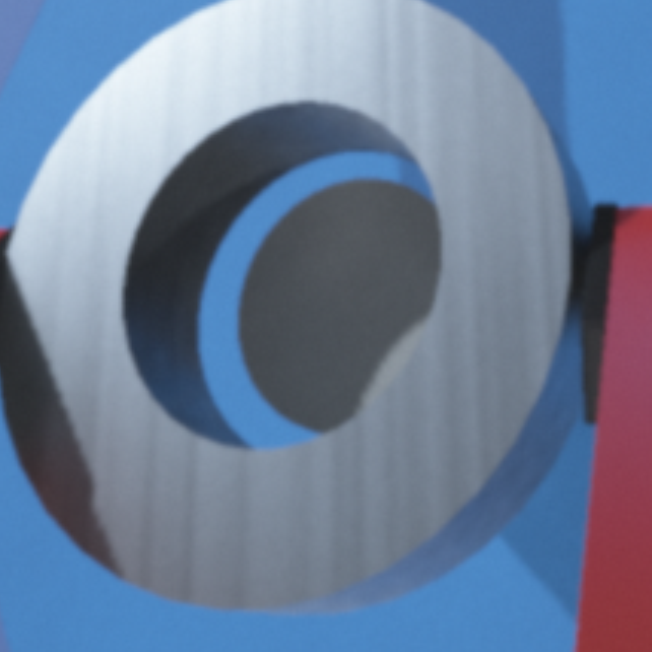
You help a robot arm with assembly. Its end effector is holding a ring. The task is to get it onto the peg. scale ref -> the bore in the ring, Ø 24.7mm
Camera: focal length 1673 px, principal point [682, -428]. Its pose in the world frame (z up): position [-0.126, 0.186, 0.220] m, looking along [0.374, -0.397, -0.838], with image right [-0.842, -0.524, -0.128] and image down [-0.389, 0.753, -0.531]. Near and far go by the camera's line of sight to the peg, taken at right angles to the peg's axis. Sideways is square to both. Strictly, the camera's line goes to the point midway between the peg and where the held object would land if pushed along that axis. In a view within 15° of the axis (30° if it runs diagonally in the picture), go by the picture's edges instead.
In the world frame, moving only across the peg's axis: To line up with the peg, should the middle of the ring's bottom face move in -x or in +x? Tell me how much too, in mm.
+x, 0.1 mm
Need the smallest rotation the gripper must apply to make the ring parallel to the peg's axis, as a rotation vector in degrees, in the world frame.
[-1, 0, 0]
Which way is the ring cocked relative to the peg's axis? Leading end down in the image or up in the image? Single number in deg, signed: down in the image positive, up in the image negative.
1
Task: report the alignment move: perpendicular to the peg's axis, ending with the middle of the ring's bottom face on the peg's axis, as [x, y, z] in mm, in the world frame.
[0.1, -0.5, 0.0]
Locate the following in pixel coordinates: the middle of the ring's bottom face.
[343, 303]
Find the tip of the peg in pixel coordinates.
[353, 301]
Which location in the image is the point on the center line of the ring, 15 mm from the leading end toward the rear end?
[286, 269]
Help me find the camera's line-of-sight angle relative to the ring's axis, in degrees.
20°
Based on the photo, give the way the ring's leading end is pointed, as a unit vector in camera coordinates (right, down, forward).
[0.12, 0.54, 0.83]
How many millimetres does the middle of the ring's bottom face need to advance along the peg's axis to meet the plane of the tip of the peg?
2.1 mm
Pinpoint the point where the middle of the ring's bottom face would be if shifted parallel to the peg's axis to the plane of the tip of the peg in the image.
[350, 307]
